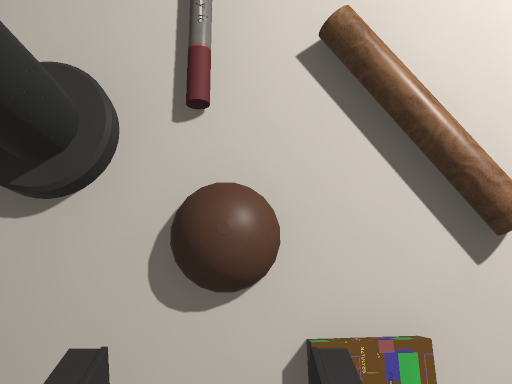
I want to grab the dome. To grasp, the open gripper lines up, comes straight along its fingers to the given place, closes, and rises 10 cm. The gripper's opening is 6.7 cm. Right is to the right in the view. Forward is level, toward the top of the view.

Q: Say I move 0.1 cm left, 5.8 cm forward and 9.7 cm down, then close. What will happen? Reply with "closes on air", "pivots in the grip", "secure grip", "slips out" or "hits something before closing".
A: slips out

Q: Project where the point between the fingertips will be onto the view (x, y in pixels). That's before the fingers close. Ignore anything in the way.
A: (221, 238)

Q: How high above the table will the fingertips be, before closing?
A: 2.2 cm

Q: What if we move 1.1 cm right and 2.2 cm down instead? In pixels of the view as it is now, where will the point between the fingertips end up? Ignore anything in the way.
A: (242, 359)
